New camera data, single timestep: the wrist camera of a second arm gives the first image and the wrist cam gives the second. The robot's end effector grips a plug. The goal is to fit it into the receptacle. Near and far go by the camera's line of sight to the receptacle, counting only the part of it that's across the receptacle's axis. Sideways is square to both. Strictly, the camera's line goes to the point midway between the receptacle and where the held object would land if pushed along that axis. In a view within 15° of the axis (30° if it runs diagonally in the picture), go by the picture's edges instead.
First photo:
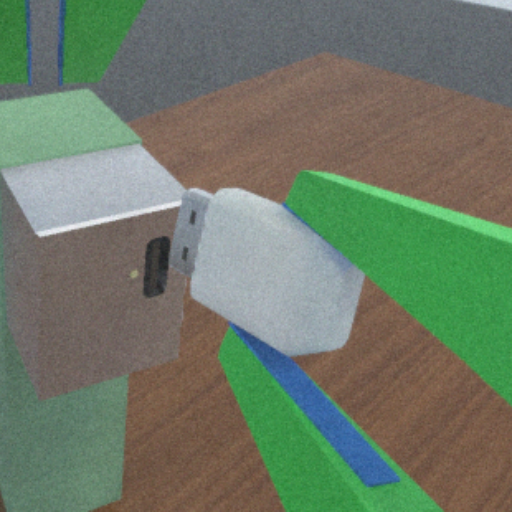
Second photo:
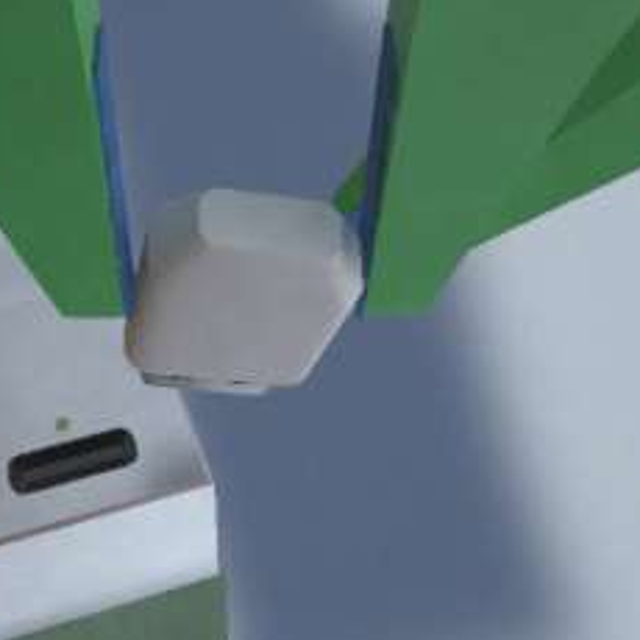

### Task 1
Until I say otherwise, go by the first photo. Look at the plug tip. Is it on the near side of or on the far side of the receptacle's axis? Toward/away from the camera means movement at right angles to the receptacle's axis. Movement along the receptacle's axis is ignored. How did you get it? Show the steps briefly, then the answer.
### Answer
The first photo: leading end at [184, 227], receptacle at [156, 267]
The second photo: leading end at [205, 370], receptacle at [72, 460]
Let g be the gap along the axis, d the offset away from the first photo's camera, and s the offset to the right in the first photo
s ≈ 10.6 mm
In the first photo it looks -2.7 mm out along the axis: 0.74 g + 0.67 d - 0.03 s = -2.7
In the second photo it looks 7.2 mm out along the axis: 0.53 g - 0.51 d - 0.68 s = 7.2
Solving: g = 11.5 mm, d = -16.3 mm
Final answer: near side
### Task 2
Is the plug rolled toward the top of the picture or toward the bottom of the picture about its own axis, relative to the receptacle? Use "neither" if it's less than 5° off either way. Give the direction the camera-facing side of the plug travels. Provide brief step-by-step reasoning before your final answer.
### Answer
Across its leading end, its midline runs from [176, 266] to [193, 188]
Matched to the receptacle, that would run from [185, 263] to [184, 190]
So it's rolled about 17° toward the top of the picture
Final answer: up
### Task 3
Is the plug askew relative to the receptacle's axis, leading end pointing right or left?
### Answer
left
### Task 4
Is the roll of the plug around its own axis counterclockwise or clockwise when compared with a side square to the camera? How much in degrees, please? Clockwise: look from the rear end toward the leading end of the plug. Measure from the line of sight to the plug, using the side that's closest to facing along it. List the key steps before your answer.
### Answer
Across its leading end, its midline runs from [176, 266] to [193, 188]
Square to the camera, that would run from [166, 265] to [202, 190]
So it's rolled about 20° counterclockwise
Final answer: counterclockwise, 20°
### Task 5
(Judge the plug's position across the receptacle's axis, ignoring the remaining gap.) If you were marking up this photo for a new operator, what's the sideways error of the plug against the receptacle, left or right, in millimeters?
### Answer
Right, 10.6 mm
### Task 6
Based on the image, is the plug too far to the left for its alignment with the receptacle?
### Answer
No
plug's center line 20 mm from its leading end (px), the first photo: [262, 266]
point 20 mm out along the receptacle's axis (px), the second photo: [51, 375]
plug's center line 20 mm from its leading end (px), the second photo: [236, 300]
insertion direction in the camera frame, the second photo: [-0.02, 0.58, 0.81]
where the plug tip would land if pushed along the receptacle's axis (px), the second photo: [207, 417]
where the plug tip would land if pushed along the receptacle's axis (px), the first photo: [158, 199]
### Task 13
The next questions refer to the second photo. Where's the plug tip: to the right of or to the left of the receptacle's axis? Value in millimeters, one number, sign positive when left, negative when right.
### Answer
-19.0
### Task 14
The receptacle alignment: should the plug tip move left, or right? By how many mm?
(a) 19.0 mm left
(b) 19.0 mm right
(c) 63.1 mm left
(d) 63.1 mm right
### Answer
a
